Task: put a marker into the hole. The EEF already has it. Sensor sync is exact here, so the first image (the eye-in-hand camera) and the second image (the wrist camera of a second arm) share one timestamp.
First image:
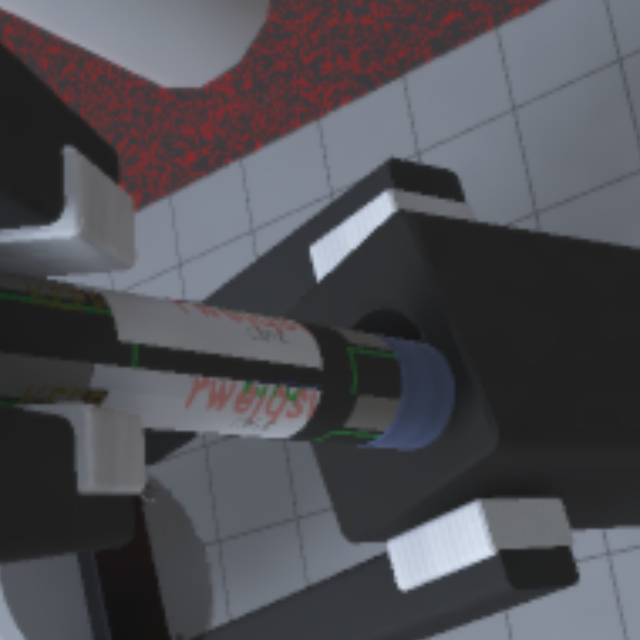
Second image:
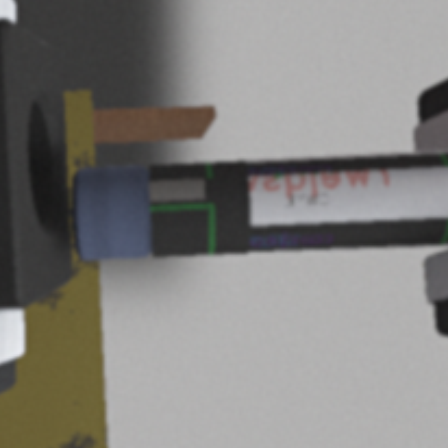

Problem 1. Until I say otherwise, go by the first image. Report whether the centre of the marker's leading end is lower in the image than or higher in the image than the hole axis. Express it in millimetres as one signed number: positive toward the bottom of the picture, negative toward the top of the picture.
2.9

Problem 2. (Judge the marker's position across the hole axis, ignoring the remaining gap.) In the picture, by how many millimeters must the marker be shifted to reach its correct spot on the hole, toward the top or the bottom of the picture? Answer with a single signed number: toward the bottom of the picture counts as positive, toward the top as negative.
-2.9 mm

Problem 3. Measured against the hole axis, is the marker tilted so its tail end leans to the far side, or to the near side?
near side

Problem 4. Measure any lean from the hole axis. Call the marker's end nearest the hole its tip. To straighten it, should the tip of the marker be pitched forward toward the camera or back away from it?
The tip should be pitched forward toward the camera.

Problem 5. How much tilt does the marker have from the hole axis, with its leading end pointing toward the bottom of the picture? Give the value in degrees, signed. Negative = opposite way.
3

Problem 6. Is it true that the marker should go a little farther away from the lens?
Yes

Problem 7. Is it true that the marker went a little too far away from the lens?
No

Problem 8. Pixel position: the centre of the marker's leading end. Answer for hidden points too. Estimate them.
(415,396)

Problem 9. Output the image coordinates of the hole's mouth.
(374,373)

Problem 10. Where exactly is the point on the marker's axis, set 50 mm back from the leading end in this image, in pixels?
(134,361)

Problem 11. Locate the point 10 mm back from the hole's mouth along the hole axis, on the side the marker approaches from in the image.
(323,370)

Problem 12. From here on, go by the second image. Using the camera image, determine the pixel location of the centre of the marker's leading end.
(75,214)

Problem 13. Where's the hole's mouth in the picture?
(46,163)

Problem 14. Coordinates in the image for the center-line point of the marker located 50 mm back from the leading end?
(395,200)

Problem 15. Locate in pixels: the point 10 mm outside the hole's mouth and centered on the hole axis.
(111,159)

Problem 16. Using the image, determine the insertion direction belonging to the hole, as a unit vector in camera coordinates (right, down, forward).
[-0.98, 0.03, 0.21]

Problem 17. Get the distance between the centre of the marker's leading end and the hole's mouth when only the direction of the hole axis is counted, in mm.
2.5 mm

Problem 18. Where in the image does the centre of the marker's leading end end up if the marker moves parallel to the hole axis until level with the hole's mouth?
(60,215)

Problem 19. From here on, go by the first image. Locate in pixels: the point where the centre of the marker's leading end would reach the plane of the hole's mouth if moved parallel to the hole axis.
(428,396)
